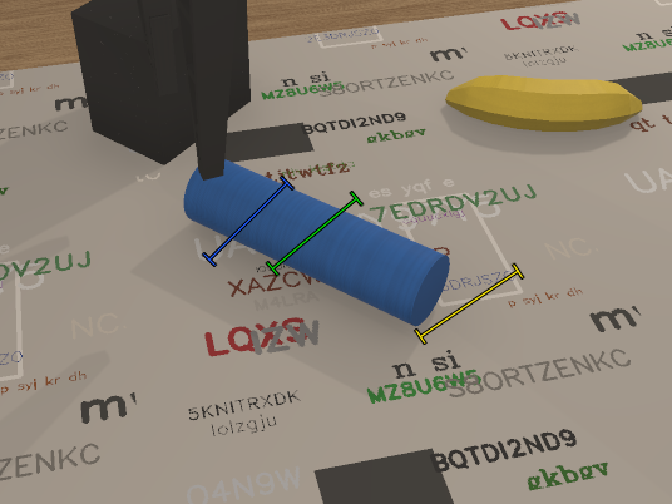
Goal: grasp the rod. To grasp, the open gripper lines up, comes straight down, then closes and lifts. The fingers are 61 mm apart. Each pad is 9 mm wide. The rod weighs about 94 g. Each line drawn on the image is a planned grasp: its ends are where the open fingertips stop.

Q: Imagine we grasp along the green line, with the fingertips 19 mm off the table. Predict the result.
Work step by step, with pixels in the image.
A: Open fingertips: (272, 268) and (356, 198)
Way in: clear.
The fingers overlap it by 15 mm from their tips.
Width at the pads: 32 mm
Once gripped, the pads press on it about 10° from head-on.
Weight: about 94 g
Center of mass: (311, 236), 1 mm horizontally from the middle of where it's gripped
The pads can hold that.
Answer: It's held firmly, and lifts cleanly.
